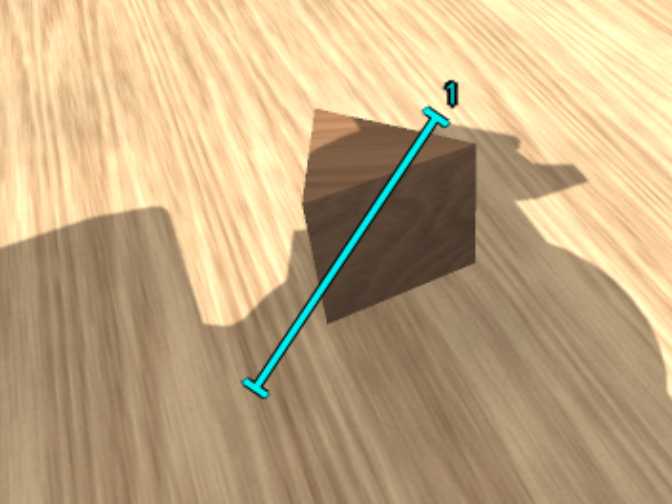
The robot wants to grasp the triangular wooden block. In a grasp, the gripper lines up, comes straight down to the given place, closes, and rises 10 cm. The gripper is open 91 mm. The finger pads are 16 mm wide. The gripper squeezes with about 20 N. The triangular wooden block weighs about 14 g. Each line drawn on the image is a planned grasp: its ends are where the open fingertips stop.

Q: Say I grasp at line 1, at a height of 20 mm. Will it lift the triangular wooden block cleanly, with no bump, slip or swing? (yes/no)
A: yes
